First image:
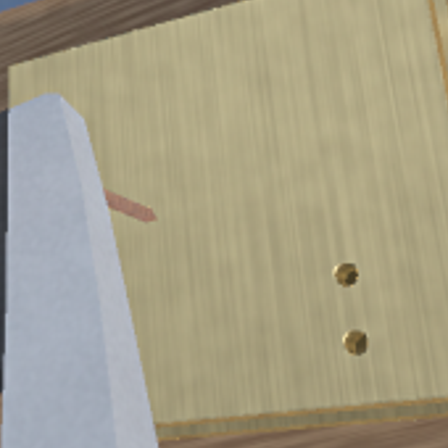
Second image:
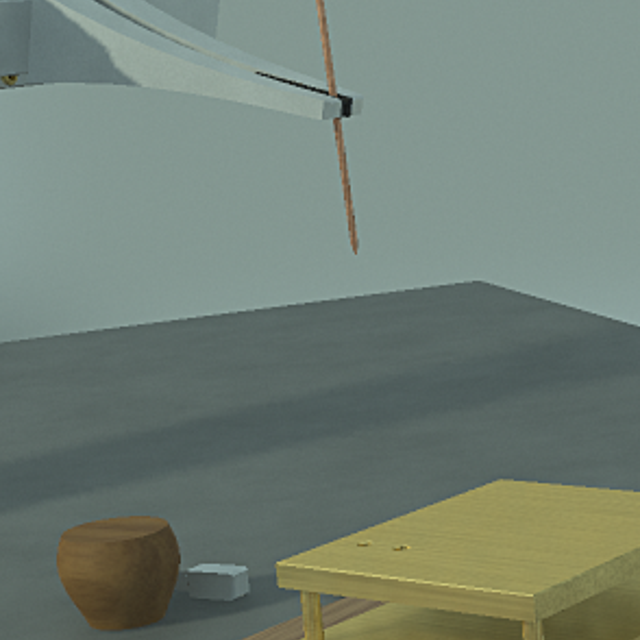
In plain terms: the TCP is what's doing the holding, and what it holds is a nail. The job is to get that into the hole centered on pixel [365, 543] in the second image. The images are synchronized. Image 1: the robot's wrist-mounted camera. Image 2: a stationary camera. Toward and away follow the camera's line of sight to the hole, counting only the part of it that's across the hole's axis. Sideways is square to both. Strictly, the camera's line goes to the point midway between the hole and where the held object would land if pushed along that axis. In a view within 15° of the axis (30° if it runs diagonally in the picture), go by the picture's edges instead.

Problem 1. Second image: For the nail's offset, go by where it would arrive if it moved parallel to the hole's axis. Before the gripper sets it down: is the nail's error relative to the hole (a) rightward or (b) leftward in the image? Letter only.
a
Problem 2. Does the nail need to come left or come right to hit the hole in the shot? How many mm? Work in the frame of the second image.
Left, 5.7 mm
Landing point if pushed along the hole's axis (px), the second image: (387, 542)
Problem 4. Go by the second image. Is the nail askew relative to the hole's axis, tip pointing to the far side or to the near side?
Near side
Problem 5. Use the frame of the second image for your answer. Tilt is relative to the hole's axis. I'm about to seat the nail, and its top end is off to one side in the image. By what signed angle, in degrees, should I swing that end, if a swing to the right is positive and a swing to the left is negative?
2°
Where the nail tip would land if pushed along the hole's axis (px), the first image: (336, 316)
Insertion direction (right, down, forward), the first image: [0.54, 0.33, 0.78]
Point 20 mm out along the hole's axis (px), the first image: (320, 324)
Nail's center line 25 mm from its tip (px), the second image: (341, 155)
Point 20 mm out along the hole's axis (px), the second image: (357, 469)
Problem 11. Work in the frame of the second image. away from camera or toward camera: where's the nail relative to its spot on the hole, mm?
toward camera, 1.4 mm
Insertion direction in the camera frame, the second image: [0.07, 0.96, 0.27]
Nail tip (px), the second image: (356, 255)
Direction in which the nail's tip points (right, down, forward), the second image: [0.11, 0.97, 0.23]
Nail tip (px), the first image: (156, 219)
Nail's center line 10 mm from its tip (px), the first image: (121, 204)
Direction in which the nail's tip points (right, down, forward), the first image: [0.54, 0.28, 0.79]
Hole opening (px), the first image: (355, 342)
